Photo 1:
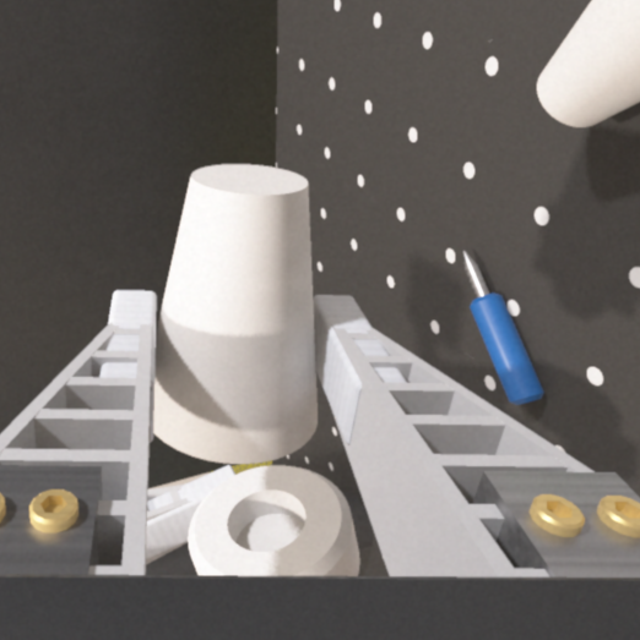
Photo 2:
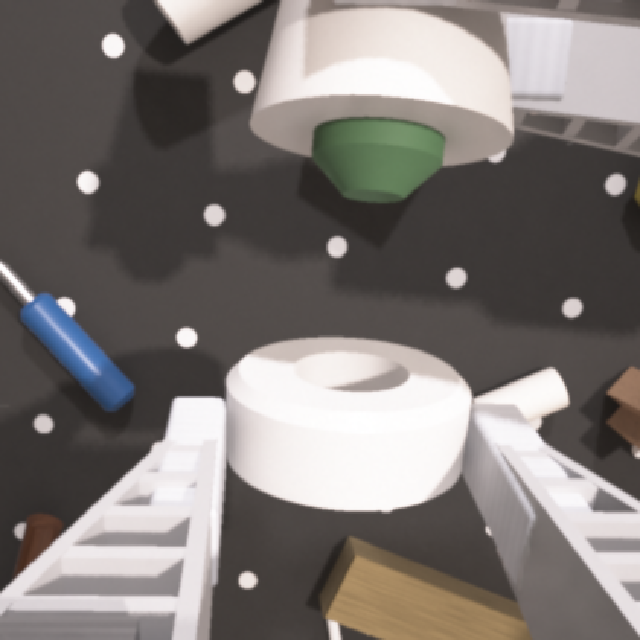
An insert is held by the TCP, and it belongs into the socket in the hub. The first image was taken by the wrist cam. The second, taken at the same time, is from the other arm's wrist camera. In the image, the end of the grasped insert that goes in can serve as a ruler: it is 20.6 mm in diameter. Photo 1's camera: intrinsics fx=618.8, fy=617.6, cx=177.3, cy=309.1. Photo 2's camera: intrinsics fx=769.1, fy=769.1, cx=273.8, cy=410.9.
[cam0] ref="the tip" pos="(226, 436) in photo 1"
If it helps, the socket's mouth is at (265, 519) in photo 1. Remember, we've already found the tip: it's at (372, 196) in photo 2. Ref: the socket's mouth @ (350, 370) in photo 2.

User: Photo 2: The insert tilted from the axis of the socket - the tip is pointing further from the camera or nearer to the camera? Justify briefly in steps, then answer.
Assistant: If it were straight, the insert would be seen about 83° from end-on
It's seen about 101° from end-on
Its rear end leans 101 - 83 = 18° further from the camera, so its tip points nearer to the camera
Answer: nearer

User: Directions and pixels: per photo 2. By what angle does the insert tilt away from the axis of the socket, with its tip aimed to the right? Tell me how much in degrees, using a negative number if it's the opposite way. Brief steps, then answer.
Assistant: Tip at (372, 196)
20 mm back along its center line: (386, 65)
If it were straight, that would be at (383, 57)
The difference has a component of 3.4 px to the right
At about 6.64 px/mm, that's 3.4 / 6.64 = 0.5 mm
Its rear end leans asin(0.5 / 20) = 1° that way, so its tip points to the left
Answer: -1

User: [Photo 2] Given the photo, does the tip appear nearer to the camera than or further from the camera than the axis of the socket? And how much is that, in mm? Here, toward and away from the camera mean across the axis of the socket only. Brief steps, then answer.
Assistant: Photo 2: tip at (372, 196), socket at (350, 370)
Photo 1: tip at (226, 436), socket at (265, 519)
Let g be the gap along the axis, d the offset away from photo 2's camera, and s the offset to the right in photo 2
s ≈ 1.4 mm
In photo 2 it looks 27.7 mm out along the axis: 0.94 g + 0.33 d = 27.7
In photo 1 it looks -3.6 mm across the axis (right is positive): 1.0 d + 0.01 s = -3.6
Solving: g = 30.7 mm, d = -3.6 mm
Answer: 3.6 mm nearer

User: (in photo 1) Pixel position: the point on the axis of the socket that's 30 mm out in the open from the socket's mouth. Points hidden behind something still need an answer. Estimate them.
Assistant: (240, 431)

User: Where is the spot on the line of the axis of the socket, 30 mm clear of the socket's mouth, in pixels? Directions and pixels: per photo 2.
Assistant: (363, 197)

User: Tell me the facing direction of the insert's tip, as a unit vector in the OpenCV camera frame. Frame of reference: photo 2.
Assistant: [-0.09, 0.99, 0.10]

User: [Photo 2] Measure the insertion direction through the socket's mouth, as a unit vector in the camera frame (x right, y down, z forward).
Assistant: [-0.03, 0.92, 0.39]

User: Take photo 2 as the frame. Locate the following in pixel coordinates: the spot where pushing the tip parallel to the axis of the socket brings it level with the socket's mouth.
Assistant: (358, 378)

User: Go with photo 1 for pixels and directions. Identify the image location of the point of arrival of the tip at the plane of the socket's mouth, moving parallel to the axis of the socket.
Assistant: (253, 527)
